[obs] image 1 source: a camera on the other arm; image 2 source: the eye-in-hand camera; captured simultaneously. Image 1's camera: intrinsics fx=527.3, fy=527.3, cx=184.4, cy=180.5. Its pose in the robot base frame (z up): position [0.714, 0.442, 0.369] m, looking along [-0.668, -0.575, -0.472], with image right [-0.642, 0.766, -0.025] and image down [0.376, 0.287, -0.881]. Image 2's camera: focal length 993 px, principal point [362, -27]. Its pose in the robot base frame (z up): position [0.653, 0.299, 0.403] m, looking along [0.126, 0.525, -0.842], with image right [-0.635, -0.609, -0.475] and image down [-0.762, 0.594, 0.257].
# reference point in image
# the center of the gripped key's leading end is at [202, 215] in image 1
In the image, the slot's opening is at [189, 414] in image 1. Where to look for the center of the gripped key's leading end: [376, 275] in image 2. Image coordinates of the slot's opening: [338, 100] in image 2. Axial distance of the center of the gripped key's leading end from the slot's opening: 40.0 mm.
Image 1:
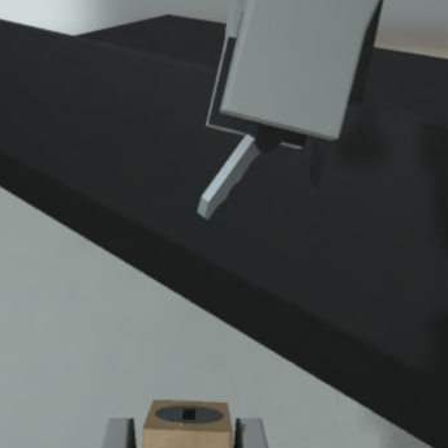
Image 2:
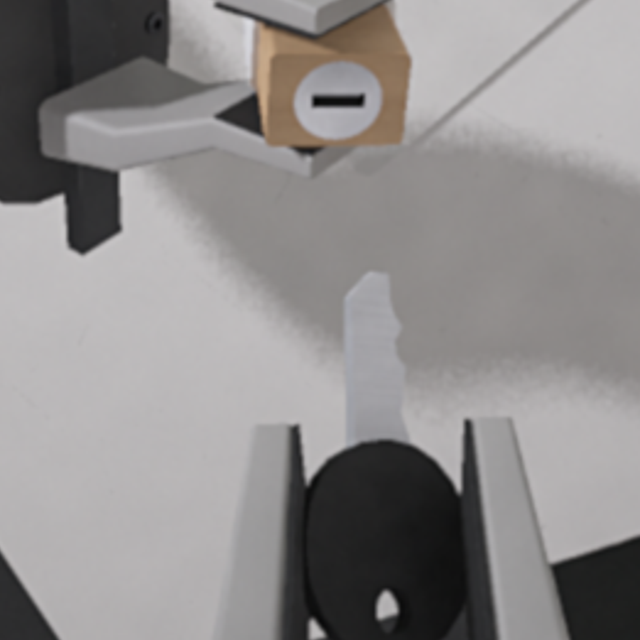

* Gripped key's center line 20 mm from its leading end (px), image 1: [257, 139]
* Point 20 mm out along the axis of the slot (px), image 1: [192, 312]
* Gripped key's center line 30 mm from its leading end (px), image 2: [385, 562]
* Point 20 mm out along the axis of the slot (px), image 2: [358, 171]
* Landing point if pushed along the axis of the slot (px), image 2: [332, 110]
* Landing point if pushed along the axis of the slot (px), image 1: [197, 415]
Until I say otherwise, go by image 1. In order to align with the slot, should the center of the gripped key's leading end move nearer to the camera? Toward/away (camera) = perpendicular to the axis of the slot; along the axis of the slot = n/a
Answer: No
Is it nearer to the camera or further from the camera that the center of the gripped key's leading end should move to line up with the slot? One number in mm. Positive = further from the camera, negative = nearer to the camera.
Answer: +0.9
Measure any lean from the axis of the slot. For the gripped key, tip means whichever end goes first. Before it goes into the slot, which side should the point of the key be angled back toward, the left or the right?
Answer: It should be angled back toward the right.
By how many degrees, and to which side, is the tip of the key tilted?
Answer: 34° to the left
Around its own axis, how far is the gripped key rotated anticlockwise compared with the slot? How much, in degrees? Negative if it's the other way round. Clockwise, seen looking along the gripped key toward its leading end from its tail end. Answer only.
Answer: -20
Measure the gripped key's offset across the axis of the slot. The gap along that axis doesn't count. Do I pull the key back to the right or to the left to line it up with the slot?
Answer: left
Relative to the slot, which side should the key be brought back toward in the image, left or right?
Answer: Left
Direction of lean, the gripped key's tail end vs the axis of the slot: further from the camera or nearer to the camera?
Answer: Nearer
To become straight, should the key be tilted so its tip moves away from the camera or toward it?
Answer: It should be tilted so its tip moves toward the camera.
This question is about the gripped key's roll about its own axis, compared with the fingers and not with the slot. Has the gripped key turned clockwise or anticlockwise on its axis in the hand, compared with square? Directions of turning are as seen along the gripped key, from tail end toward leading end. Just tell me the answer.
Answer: Clockwise
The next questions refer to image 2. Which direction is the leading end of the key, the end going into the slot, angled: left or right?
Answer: right
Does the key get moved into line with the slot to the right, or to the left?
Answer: right
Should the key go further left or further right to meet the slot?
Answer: right
